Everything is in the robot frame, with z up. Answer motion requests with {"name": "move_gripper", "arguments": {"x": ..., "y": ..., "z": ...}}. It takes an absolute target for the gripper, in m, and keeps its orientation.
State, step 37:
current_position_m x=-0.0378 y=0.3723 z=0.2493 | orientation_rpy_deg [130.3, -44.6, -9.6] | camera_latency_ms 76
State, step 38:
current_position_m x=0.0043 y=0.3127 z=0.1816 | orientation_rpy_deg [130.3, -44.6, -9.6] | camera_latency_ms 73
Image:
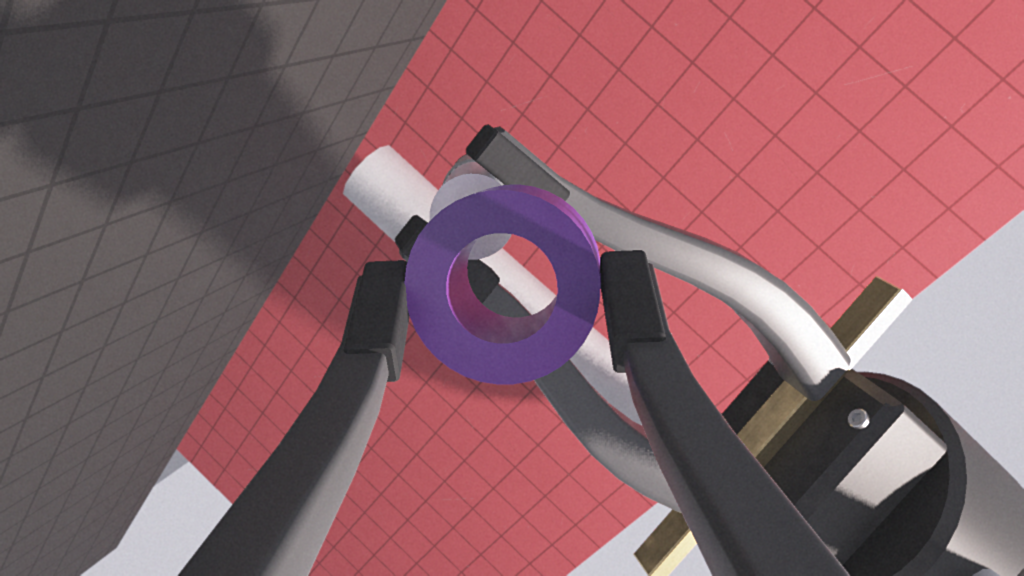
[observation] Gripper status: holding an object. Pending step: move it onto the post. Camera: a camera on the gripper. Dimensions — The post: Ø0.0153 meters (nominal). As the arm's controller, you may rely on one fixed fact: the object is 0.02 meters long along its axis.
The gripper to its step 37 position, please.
{"name": "move_gripper", "arguments": {"x": -0.0378, "y": 0.3723, "z": 0.2493}}
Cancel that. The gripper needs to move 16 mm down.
{"name": "move_gripper", "arguments": {"x": 0.0043, "y": 0.3127, "z": 0.1656}}
